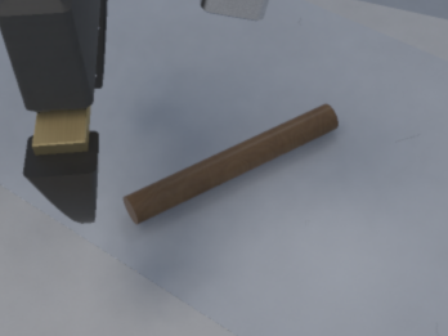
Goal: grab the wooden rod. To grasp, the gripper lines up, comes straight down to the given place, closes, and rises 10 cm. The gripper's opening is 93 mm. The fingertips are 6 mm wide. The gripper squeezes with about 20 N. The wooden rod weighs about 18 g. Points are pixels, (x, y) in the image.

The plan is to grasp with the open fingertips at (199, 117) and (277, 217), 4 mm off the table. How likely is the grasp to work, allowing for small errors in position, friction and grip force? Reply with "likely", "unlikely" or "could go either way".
likely
